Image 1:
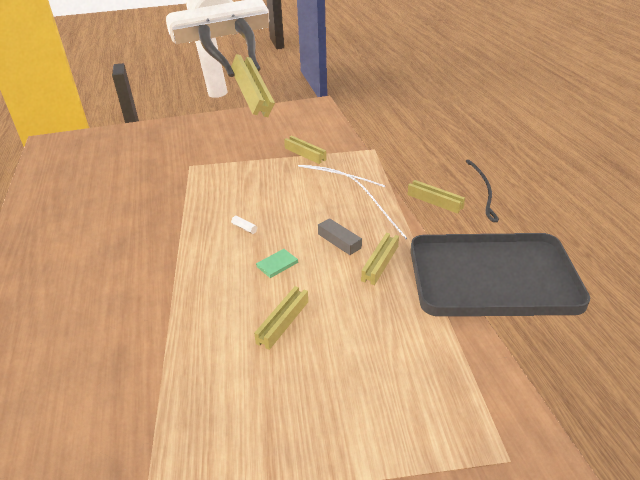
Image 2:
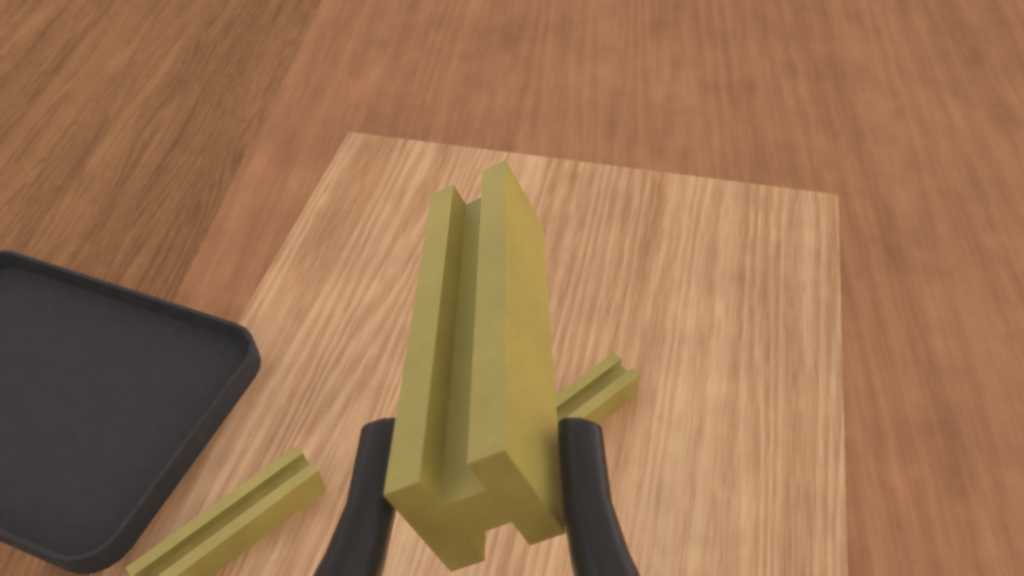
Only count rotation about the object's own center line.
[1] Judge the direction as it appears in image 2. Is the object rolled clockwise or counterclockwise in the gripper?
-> Counterclockwise

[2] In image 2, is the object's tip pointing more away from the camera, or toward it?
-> Away
